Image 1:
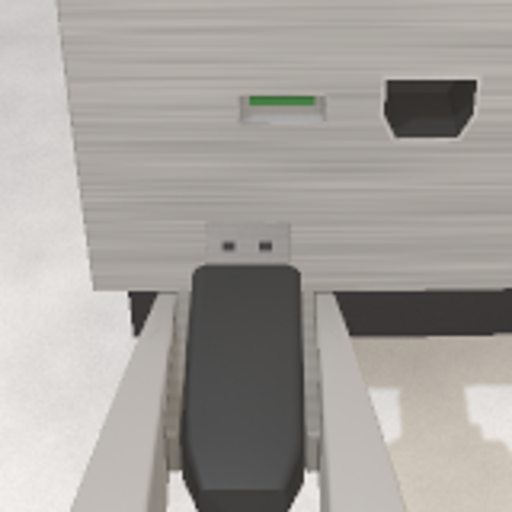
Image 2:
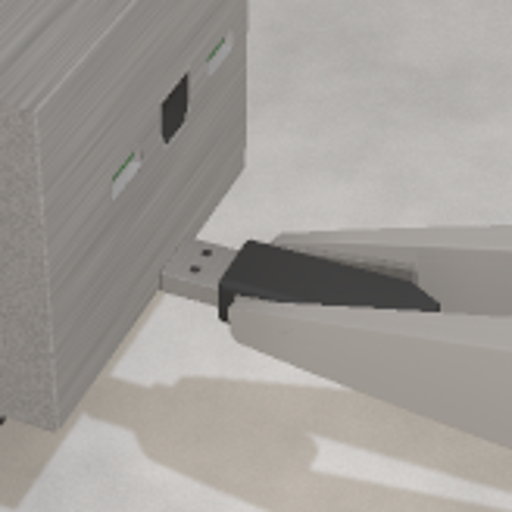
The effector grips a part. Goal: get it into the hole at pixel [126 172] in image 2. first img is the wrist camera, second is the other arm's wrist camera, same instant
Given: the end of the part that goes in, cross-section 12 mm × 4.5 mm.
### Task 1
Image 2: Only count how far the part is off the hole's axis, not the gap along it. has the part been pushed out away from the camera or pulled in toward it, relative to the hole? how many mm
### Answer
pushed out away from the camera, 5.2 mm
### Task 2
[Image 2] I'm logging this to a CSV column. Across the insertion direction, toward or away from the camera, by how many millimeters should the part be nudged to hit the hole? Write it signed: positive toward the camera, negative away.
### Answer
5.2
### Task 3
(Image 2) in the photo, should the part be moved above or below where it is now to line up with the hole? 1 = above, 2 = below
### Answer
1
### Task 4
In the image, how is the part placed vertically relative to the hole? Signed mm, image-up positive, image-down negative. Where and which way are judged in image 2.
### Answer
-14.0 mm
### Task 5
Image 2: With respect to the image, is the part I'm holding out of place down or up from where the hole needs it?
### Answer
down
